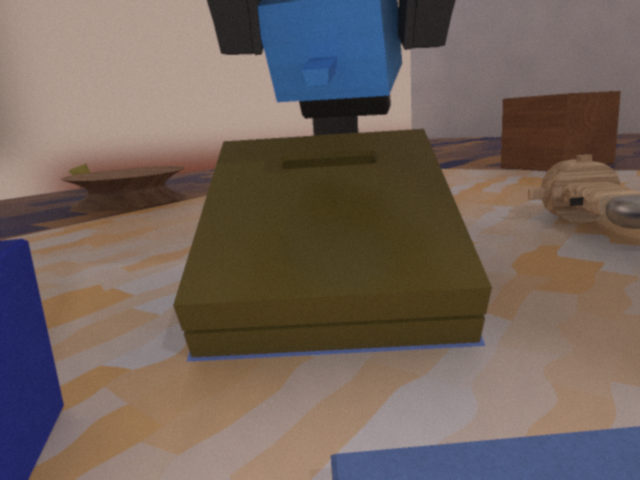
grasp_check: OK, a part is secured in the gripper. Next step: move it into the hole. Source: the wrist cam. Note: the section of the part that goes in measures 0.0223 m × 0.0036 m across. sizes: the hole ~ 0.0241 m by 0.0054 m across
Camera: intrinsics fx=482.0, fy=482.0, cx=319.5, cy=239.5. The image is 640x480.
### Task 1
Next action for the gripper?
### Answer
Tilt the part's back end 7 degrees right, pivoting on its leading end. Roll it 17 degrees counterclockwise, as seen from its back end. Shift the part 5.0 mm left and 1.9 mm towards the camera. Then push it straight in.

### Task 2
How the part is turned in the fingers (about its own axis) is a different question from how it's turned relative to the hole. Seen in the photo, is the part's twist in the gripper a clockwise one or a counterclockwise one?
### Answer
It's a clockwise twist.

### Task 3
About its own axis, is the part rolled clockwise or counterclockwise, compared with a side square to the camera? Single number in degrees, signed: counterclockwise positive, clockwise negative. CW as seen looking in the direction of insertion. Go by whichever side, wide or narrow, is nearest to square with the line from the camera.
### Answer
-17

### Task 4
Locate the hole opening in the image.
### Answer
(328, 159)

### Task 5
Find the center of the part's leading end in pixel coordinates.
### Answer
(346, 113)

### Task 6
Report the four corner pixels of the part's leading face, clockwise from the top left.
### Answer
(308, 112), (389, 108), (387, 114), (304, 118)

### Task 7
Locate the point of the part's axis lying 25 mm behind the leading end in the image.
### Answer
(329, 6)

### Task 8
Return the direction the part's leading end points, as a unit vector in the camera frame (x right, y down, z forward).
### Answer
[0.18, 0.78, 0.60]

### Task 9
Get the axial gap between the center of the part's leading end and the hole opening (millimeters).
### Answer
11.4 mm

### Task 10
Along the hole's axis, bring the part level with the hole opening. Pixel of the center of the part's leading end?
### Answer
(347, 154)
